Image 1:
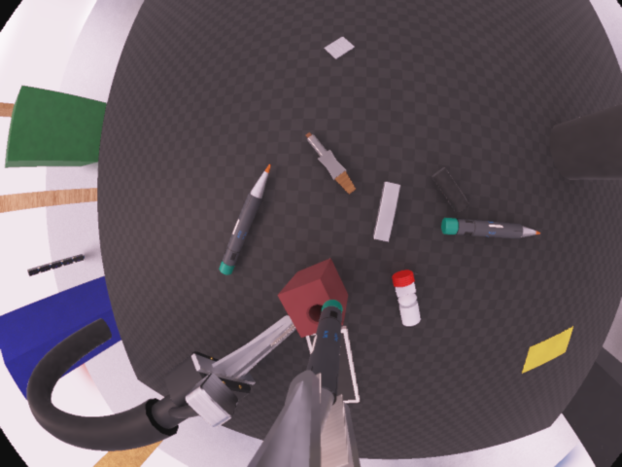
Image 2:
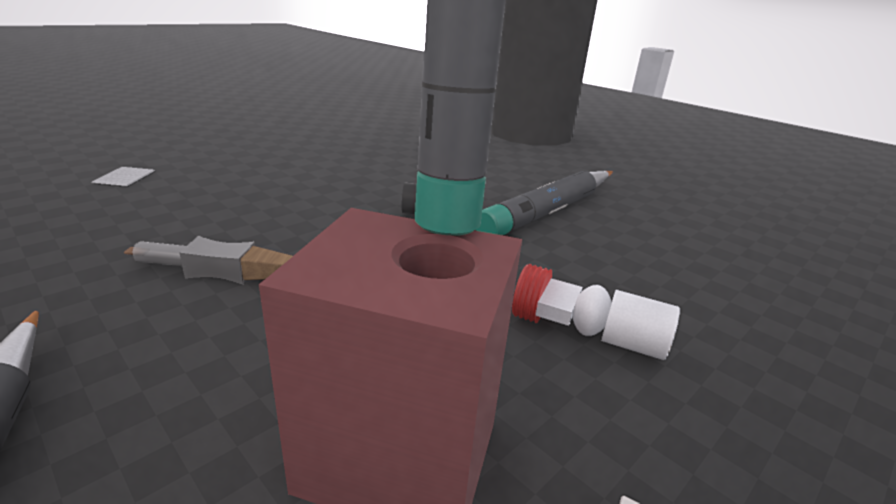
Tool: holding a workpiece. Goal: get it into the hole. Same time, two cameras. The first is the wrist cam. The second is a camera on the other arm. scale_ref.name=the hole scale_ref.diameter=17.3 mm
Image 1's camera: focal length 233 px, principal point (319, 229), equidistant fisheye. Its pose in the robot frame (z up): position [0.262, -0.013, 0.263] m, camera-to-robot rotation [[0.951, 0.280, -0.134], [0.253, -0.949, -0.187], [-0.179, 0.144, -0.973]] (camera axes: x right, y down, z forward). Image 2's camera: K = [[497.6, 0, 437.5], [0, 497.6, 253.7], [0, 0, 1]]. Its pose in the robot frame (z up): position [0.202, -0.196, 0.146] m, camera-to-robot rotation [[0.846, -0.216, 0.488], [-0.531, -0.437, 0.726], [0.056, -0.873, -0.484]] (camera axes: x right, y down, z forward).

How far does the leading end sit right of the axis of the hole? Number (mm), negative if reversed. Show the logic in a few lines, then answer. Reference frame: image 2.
Leading end at (447, 224), hole at (437, 254)
Gap along the axis ≈ 0.9 mm
Pushed straight in, it lands at (447, 227)
Its miss has a component of 8.0 px right
Scale that way ≈ 4.22 px/mm
Offset = 8.0 / 4.22 = 1.9 mm
Answer: 1.9
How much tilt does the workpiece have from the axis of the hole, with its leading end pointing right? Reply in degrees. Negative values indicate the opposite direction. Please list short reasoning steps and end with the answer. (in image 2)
Leading end at (447, 224)
30 mm back along its center line: (457, 99)
If it were straight, that would be at (456, 101)
The difference has a component of 1.3 px right
At about 4.52 px/mm, that's 1.3 / 4.52 = 0.3 mm
Its back end leans asin(0.3 / 30) = 1° that way, so its leading end points left
Answer: -1
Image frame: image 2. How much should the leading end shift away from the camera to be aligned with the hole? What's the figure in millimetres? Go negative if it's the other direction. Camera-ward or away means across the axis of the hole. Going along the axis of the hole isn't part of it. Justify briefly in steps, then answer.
Image 2: leading end at (447, 224), hole at (437, 254)
Image 1: leading end at (332, 308), hole at (318, 314)
Let g be the gap along the axis, d the offset away from image 2's camera, and s the offset to the right in image 2
s ≈ 1.9 mm
In image 2 it looks 7.6 mm out along the axis: 0.87 g + 0.48 d = 7.6
In image 1 it looks -9.1 mm out along the axis: 0.51 g - 0.74 d + 0.44 s = -9.1
Solving: g = 1.0 mm, d = 14.1 mm
Answer: -14.1
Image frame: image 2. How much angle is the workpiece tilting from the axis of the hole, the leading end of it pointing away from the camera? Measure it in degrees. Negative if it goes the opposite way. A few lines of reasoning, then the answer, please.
If it were straight, the workpiece would be seen about 65° from end-on
It's seen about 69° from end-on
Its back end leans 69 - 65 = 4° farther from the camera, so its leading end points closer to the camera
Answer: -4
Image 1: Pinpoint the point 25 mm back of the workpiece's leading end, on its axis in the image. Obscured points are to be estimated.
(330, 322)
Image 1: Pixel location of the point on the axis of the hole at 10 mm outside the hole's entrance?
(316, 320)
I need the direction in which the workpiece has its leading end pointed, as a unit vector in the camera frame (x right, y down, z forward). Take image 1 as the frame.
[0.11, -0.10, 0.99]
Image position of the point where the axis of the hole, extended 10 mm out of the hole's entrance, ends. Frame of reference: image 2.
(440, 213)
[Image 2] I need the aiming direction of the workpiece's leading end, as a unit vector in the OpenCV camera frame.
[-0.07, 0.91, 0.41]
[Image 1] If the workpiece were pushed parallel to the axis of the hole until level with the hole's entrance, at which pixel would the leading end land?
(332, 307)
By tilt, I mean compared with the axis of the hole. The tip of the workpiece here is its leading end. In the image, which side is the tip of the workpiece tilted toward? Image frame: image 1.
Left
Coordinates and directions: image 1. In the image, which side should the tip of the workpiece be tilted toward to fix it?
Right
